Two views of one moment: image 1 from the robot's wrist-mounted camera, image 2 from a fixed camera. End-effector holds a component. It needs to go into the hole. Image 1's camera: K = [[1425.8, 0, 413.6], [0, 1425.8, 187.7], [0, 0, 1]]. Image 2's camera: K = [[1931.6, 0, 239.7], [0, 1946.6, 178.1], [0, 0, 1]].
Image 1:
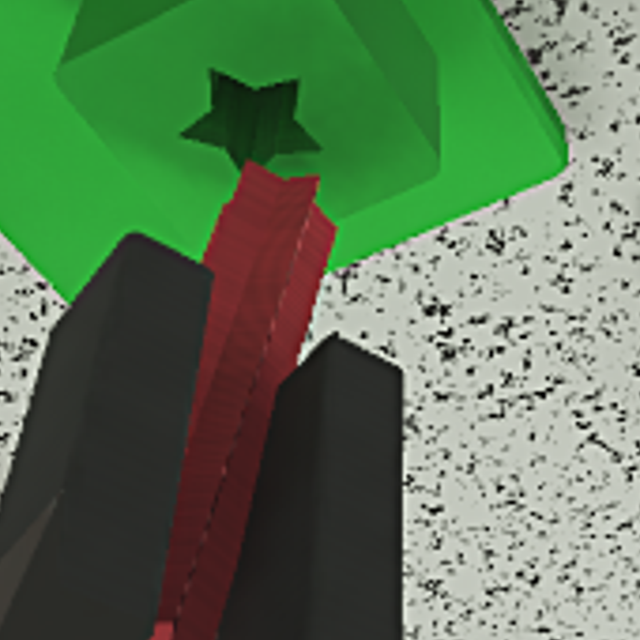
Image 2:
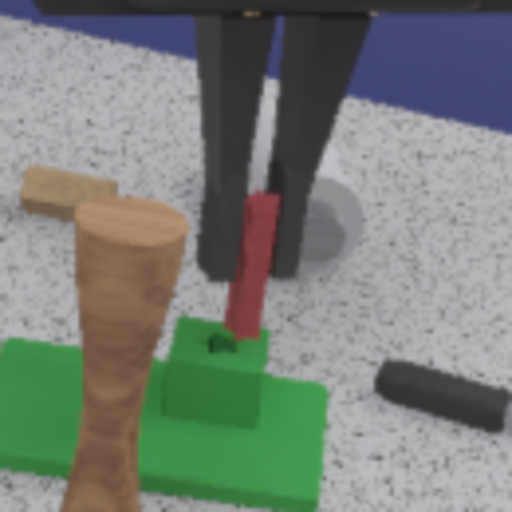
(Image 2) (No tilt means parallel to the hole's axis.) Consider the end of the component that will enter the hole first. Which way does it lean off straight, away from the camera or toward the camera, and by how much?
Away from the camera, 11°
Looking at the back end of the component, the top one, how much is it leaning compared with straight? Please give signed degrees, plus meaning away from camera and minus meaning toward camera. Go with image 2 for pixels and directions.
-11°
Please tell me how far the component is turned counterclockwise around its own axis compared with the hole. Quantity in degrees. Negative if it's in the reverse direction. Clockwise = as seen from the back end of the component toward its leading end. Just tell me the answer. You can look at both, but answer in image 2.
0
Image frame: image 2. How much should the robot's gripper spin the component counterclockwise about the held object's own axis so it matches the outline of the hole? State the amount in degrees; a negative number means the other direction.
0
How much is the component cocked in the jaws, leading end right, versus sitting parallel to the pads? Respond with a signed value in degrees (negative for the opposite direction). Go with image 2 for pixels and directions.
5
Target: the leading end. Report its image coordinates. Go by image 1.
(281, 203)
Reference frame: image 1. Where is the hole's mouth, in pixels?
(252, 124)
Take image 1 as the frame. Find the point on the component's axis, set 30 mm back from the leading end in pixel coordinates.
(188, 470)
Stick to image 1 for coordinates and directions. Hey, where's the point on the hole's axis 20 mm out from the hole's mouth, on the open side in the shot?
(230, 265)
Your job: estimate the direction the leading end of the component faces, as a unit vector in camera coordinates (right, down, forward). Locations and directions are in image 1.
[0.17, -0.68, 0.72]
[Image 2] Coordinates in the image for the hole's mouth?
(220, 343)
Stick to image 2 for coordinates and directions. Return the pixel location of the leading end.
(243, 330)
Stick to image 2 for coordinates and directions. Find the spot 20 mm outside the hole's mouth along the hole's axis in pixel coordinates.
(228, 280)
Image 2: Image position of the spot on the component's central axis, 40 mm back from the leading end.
(259, 215)
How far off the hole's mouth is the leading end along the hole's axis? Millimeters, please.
5.2 mm
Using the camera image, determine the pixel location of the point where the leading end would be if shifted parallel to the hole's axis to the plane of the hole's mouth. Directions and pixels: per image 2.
(241, 346)
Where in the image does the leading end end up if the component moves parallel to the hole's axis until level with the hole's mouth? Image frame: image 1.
(285, 169)
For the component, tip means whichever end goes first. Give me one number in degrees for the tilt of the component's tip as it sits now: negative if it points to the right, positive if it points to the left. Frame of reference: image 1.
-9°
